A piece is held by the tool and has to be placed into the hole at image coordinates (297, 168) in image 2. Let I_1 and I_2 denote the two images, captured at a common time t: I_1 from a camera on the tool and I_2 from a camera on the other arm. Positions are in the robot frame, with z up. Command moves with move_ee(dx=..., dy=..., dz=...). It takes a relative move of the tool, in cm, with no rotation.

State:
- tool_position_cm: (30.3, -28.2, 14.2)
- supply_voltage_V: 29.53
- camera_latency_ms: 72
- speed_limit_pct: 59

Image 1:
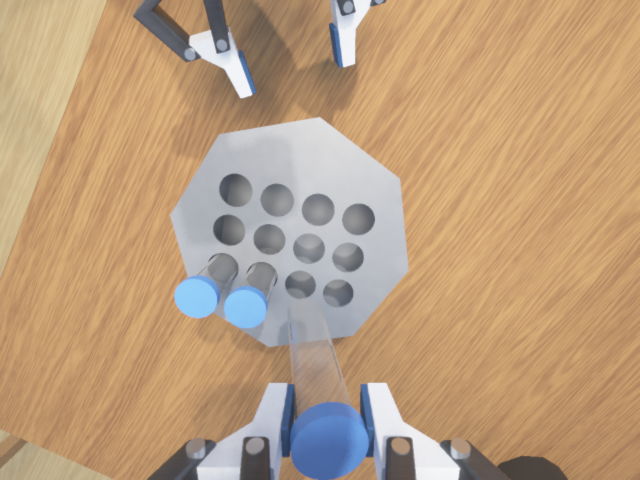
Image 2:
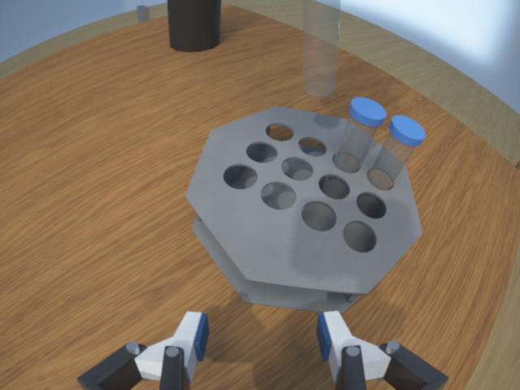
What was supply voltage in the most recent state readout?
29.53 V
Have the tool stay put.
move_ee(dx=0.0, dy=0.0, dz=0.0)
